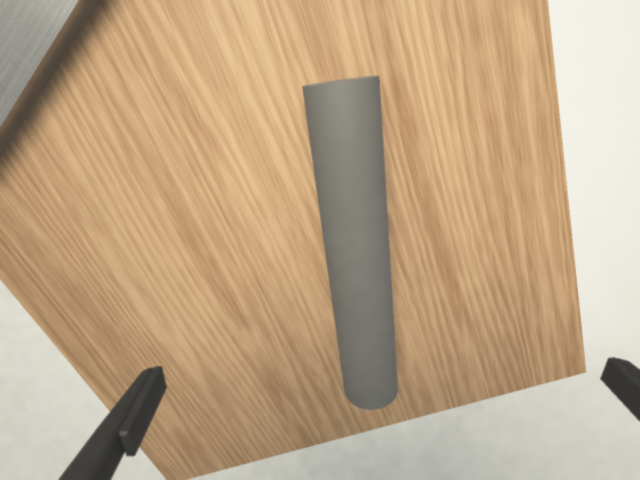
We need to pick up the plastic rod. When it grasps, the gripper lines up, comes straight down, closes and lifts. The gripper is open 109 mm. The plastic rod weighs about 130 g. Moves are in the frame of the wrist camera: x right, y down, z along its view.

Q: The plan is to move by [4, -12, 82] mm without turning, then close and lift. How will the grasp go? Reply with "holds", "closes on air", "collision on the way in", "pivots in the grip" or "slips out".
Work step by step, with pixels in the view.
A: Open fingertips: [247, 285] and [480, 281]
Their height above the table: 36 mm
Way in: clear.
Between the pads: nothing. They close 4 mm short of it.
Answer: closes on air

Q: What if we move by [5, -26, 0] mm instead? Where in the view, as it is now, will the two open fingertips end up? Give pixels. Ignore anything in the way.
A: [184, 272] and [621, 264]

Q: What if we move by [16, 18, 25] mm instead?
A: [250, 403] and [594, 396]

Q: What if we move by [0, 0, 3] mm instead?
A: [169, 372] and [594, 363]
